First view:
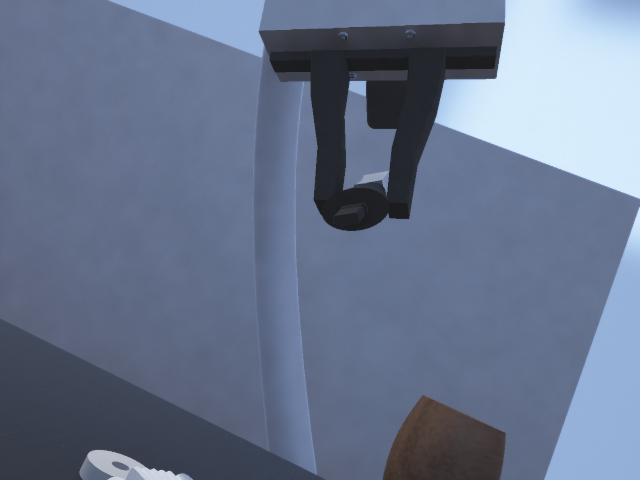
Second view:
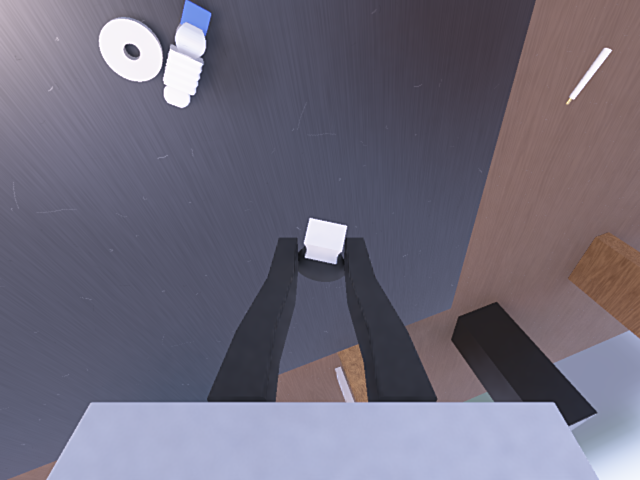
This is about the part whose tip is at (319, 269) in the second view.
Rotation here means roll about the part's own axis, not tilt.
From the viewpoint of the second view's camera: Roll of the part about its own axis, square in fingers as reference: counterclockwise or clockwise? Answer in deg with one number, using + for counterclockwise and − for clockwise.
-11.9
